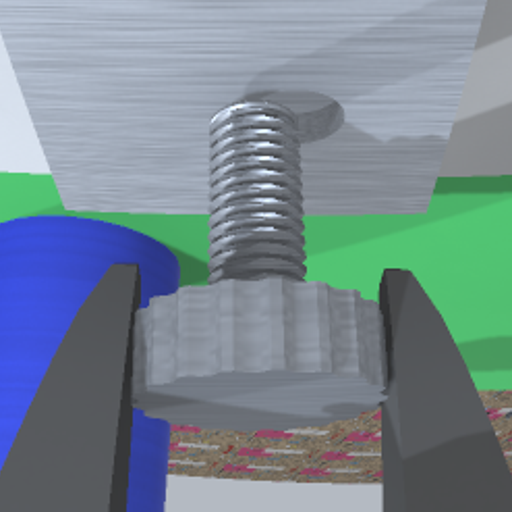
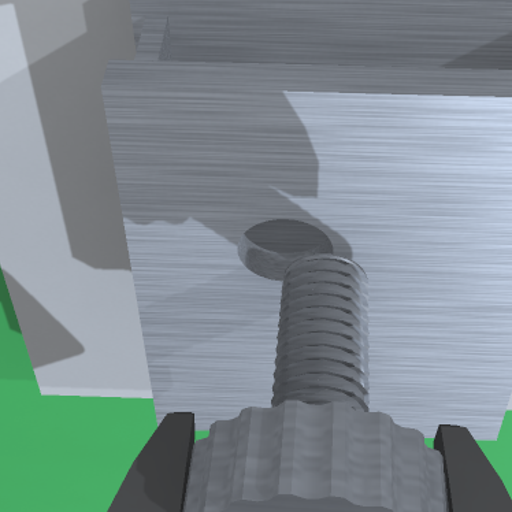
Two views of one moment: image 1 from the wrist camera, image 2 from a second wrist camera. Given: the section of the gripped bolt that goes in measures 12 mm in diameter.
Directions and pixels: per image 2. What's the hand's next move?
Swing the gripped bolt's back end 2 degrees right, pivoting on its leading end. Move the gripped bolt 6 mm left and 3 mm closer to the camera. Then slide it straight in.
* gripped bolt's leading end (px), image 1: (253, 122)
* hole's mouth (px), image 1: (296, 118)
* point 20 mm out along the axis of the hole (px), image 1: (297, 253)
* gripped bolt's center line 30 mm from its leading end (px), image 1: (258, 342)
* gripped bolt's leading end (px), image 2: (325, 279)
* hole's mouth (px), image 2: (285, 251)
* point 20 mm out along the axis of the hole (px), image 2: (279, 381)
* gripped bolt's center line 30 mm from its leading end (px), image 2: (316, 492)
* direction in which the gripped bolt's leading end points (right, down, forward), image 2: [0.07, -0.63, 0.77]
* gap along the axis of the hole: 2 mm
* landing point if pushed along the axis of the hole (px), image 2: (325, 265)
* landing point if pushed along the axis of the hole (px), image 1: (254, 106)
